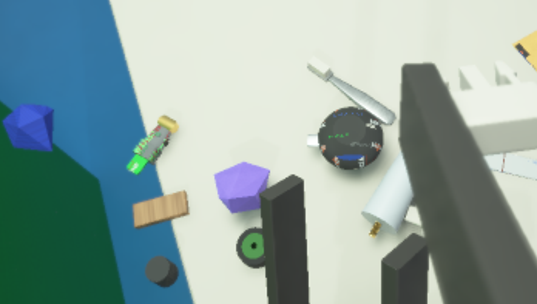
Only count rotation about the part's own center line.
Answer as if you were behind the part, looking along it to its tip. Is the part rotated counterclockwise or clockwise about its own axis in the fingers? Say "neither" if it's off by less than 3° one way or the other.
Counterclockwise

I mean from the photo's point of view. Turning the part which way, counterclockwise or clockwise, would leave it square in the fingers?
Clockwise

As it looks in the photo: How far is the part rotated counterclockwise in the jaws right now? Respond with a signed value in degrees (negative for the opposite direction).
7.6
